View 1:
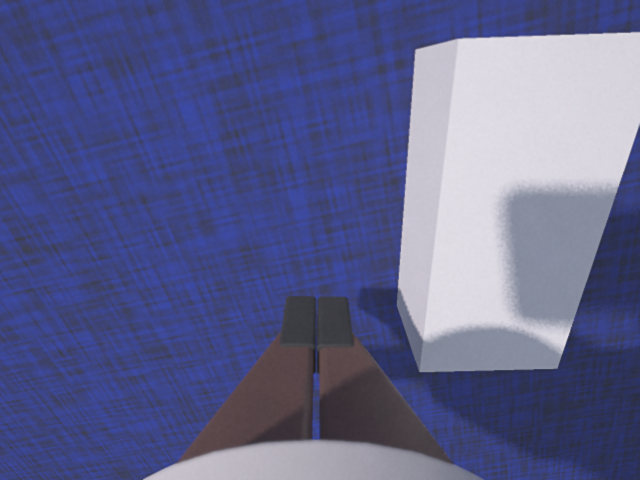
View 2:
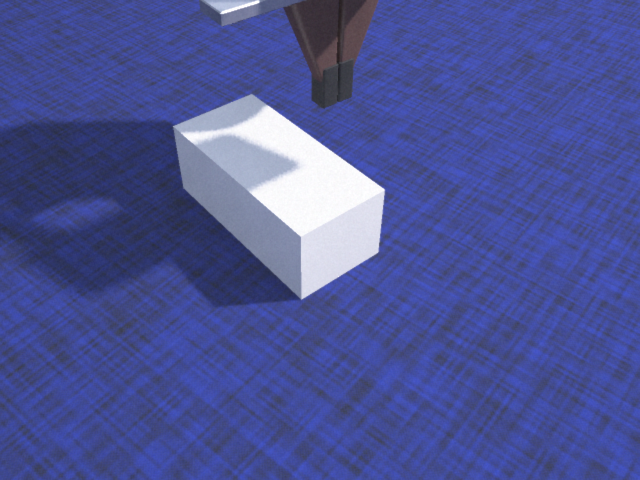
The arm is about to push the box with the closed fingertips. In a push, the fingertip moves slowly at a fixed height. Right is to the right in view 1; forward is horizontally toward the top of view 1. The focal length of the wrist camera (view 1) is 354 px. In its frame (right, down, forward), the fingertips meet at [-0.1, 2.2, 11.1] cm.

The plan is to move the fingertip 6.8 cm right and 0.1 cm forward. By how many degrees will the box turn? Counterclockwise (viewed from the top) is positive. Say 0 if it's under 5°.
42

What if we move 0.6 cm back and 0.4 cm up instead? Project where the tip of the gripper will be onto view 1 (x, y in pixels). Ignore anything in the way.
[316, 331]

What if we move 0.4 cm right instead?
[330, 310]
